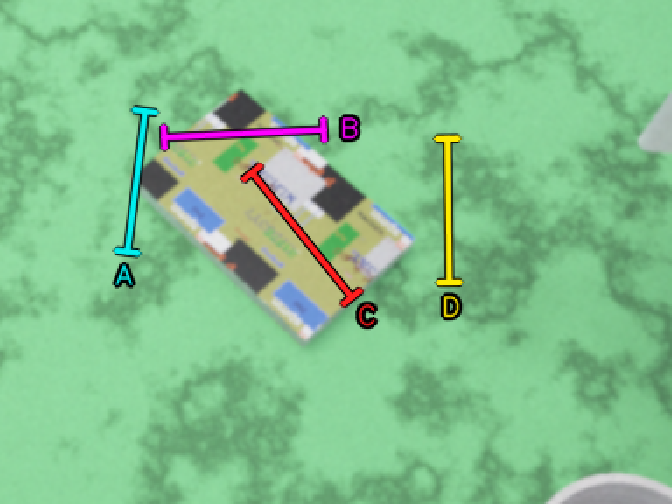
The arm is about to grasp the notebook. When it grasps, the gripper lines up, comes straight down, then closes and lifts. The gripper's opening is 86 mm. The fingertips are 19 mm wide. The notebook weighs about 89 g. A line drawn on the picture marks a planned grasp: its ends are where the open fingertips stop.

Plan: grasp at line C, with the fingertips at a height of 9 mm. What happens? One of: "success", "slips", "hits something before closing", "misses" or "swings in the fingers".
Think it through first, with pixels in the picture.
Open fingertips: [252, 172] and [351, 297]
Way in: a finger hits the notebook at [263, 158].
Answer: hits something before closing
